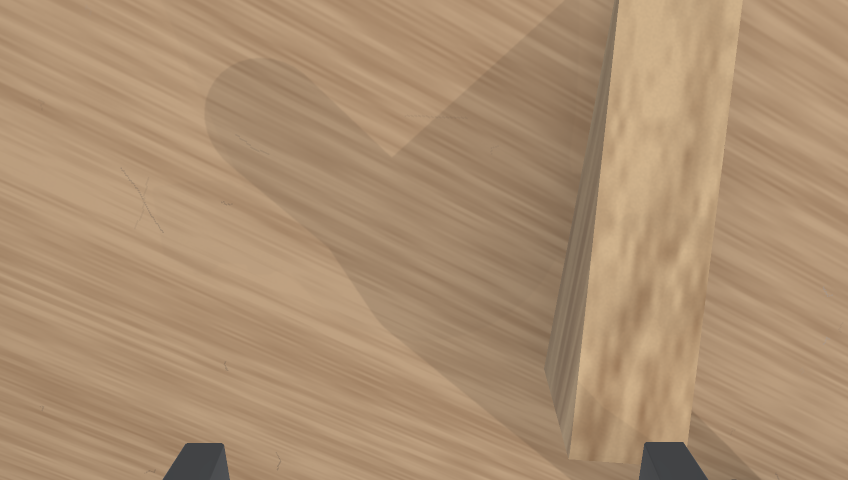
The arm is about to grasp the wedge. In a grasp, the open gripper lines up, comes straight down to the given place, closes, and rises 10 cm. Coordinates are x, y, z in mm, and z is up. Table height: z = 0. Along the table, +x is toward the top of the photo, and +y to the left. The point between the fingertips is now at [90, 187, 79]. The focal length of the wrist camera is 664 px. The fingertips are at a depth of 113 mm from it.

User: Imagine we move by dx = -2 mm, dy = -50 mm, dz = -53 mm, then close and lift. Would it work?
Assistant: Yes
